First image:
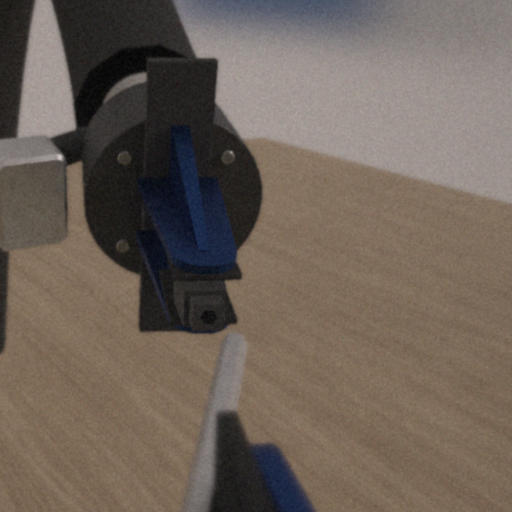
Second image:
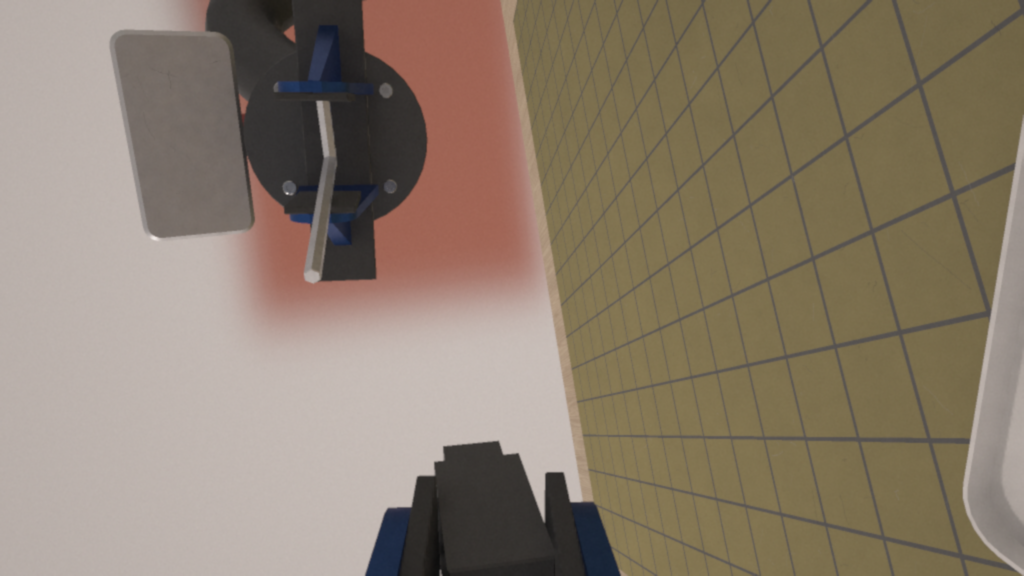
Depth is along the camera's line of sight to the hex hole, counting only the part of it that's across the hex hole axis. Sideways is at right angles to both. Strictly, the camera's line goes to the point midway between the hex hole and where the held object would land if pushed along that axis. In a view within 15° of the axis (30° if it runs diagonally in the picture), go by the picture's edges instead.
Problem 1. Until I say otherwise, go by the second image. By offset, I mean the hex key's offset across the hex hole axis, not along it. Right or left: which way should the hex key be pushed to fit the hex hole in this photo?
It should be pushed to the right.
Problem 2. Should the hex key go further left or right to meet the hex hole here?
right
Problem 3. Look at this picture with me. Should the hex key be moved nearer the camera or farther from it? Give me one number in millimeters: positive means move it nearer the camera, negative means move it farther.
-6.2 mm
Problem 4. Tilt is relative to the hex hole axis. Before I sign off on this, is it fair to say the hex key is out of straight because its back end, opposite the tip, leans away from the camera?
No
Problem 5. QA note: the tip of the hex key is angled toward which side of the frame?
Right
